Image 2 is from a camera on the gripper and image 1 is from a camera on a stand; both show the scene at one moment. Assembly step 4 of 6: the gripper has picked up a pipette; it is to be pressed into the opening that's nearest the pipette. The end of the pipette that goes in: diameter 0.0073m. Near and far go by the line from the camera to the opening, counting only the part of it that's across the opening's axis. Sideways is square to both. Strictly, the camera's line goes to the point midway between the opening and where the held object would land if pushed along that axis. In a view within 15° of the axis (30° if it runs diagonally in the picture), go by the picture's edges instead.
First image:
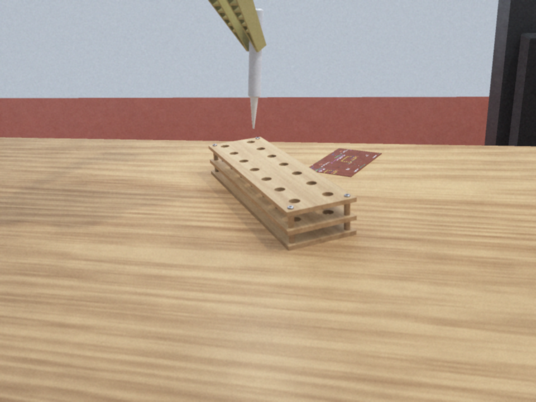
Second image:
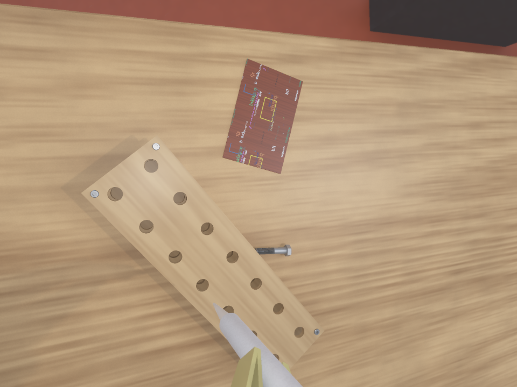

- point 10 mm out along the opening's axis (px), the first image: (253,159)
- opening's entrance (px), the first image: (254,169)
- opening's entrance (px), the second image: (202,285)
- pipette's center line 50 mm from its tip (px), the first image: (254,71)
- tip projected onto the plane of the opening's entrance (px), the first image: (256,169)
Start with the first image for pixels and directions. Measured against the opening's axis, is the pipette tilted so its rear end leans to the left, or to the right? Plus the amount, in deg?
right, 5.2 degrees
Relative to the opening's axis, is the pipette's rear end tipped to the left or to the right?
right
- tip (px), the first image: (253,128)
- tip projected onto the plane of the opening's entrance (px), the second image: (203,283)
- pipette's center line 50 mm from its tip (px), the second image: (244,341)
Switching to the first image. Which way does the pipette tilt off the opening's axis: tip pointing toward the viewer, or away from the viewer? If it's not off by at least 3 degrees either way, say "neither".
neither
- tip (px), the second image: (213,303)
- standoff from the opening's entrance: 38 mm
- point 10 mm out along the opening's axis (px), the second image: (204,290)
